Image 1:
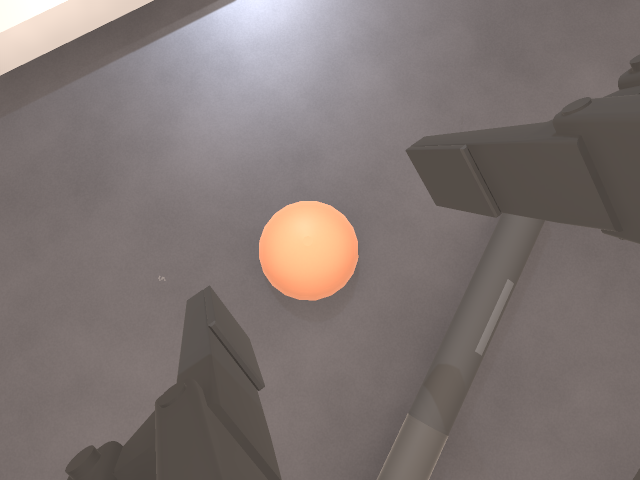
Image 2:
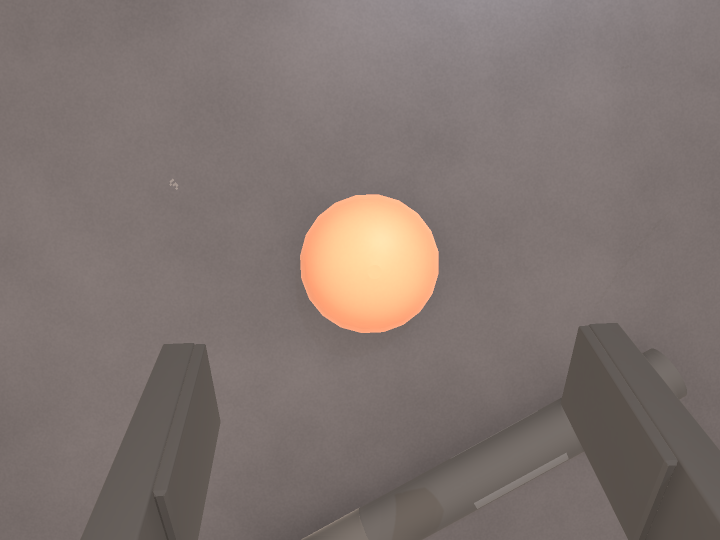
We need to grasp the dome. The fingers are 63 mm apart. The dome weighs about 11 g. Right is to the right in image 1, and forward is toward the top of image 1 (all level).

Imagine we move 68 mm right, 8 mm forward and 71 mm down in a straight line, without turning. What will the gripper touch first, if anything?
The marker
